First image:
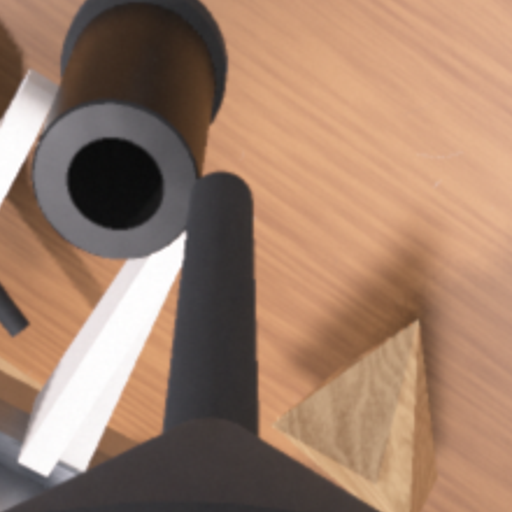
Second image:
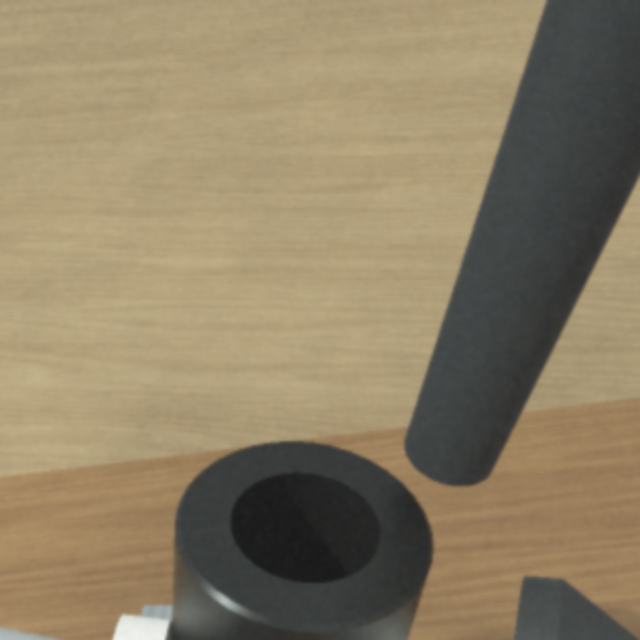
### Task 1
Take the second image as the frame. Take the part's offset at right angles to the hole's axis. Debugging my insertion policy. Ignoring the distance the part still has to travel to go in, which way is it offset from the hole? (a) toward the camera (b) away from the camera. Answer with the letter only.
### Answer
b
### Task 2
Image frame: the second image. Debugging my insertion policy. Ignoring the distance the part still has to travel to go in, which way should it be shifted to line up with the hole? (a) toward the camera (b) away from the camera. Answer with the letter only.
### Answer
a
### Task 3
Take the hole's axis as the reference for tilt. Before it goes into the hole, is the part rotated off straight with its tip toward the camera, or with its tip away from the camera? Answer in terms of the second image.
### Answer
It's rotated with its tip away from the camera.
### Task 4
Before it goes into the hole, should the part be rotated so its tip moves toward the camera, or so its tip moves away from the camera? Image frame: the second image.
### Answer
It should be rotated so its tip moves toward the camera.
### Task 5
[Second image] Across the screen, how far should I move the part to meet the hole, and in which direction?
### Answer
10 mm to the left
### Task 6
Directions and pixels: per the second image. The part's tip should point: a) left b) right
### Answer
b
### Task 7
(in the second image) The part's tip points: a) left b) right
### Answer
a
